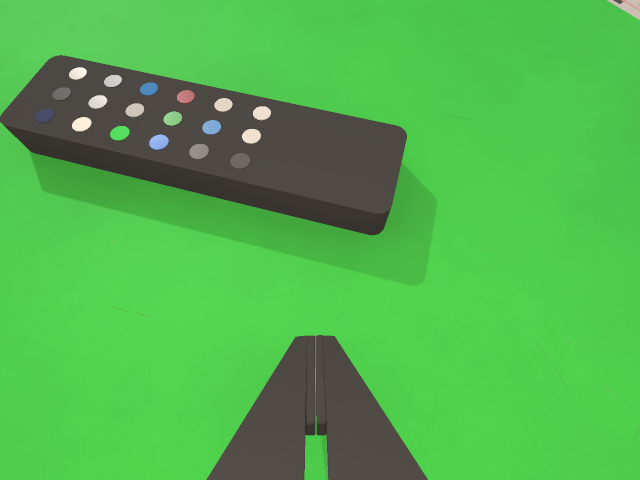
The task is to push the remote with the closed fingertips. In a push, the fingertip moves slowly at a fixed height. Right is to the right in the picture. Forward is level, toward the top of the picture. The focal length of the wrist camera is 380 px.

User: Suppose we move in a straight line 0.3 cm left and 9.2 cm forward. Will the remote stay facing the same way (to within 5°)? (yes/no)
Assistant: no
